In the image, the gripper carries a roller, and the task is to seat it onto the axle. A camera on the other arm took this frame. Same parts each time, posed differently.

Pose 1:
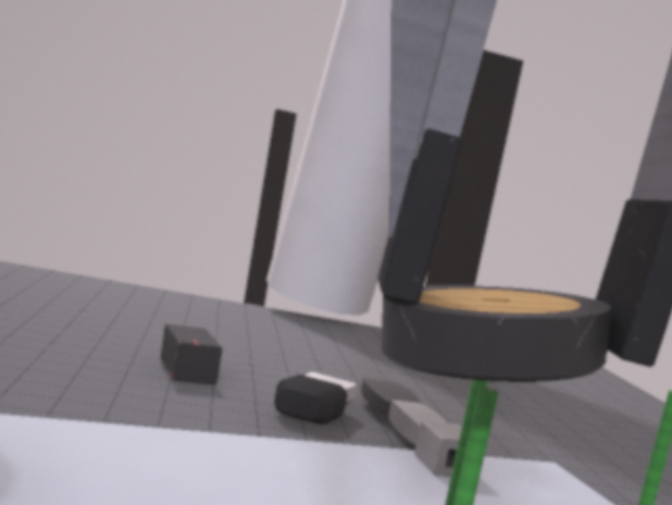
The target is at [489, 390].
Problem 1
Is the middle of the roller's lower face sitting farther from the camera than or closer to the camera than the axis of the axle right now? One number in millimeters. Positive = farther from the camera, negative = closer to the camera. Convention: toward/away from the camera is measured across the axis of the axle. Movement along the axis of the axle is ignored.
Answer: 2.9
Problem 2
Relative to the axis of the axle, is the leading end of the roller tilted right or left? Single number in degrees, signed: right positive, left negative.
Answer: 9
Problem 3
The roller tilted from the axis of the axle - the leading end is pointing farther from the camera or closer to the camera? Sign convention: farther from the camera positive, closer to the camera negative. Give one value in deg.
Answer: 2
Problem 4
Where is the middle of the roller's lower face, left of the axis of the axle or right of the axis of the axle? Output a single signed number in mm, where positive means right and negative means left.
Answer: -0.6
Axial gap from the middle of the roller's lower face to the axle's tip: 4.7 mm

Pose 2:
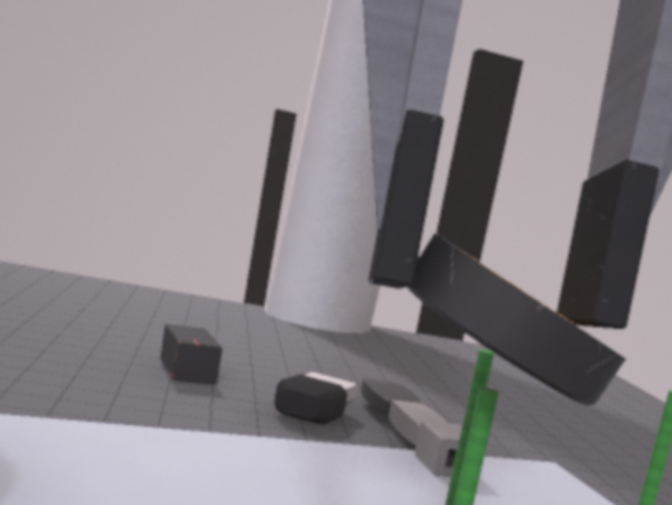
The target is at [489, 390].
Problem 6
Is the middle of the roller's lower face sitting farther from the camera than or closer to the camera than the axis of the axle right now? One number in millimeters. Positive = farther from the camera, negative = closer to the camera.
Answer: 1.8
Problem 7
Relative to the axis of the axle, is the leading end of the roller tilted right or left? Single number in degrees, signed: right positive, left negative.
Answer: -21
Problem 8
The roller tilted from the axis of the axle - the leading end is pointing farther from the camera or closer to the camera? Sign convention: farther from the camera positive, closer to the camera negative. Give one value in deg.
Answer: -4
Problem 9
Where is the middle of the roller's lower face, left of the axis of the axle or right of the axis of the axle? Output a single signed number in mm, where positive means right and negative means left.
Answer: -0.2
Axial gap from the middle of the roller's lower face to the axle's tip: 7.0 mm

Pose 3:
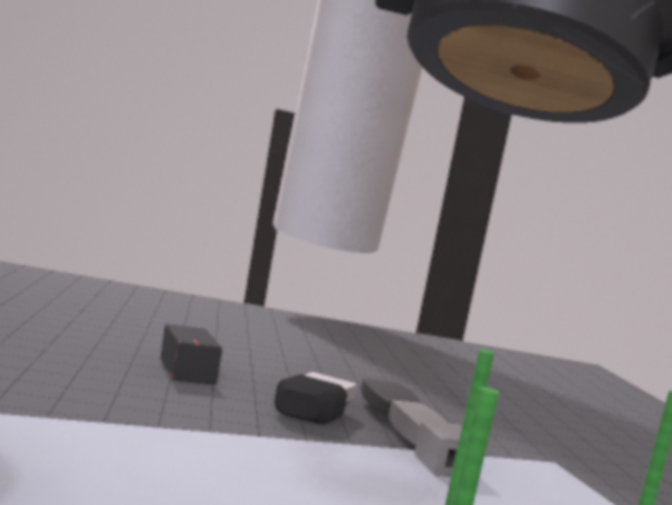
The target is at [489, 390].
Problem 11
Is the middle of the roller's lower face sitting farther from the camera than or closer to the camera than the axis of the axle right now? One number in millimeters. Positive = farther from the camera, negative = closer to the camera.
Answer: -2.0
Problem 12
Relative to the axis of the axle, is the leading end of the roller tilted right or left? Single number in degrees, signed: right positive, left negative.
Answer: -1
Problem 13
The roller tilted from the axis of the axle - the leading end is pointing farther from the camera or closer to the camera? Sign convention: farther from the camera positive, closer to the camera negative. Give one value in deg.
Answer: -15
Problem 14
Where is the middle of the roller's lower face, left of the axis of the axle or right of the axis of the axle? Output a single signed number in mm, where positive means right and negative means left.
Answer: -5.1
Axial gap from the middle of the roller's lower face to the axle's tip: 47.5 mm

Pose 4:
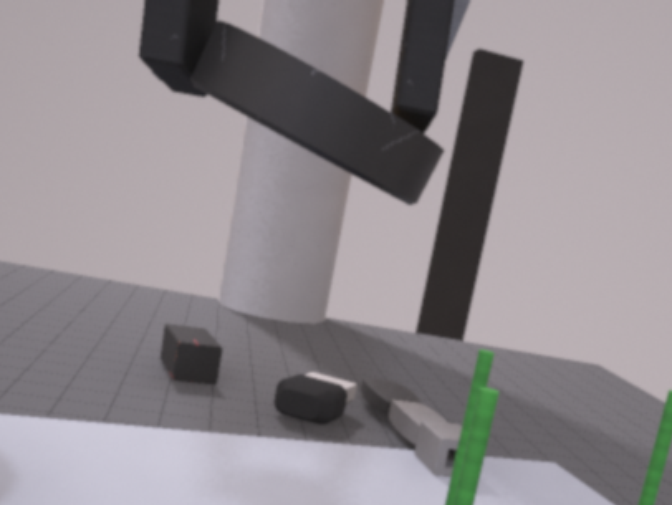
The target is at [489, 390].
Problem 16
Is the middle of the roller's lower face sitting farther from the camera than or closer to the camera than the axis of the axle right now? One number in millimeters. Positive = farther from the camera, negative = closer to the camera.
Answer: -2.1
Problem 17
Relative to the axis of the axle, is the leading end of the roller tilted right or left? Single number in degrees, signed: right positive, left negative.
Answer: -17
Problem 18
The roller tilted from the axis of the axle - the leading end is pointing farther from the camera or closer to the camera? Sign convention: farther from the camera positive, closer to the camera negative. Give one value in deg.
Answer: 0
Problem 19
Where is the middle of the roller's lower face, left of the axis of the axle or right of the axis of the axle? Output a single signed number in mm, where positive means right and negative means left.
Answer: -34.4
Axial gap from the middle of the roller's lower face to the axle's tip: 30.3 mm
